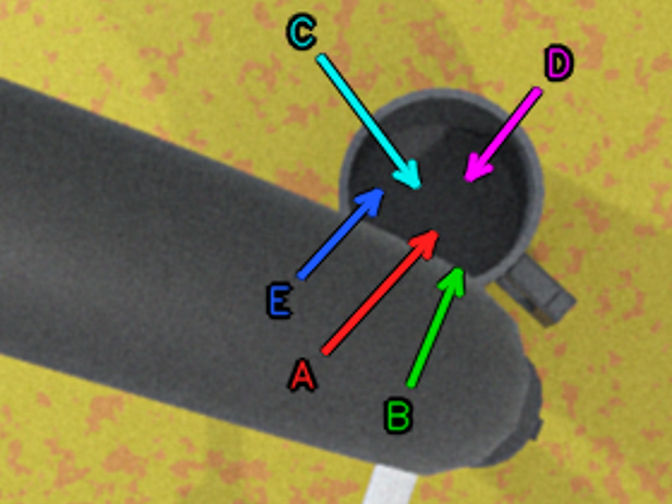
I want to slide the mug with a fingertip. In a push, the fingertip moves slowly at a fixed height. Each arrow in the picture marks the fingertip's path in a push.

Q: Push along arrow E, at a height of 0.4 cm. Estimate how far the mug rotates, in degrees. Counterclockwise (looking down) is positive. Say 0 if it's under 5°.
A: -21
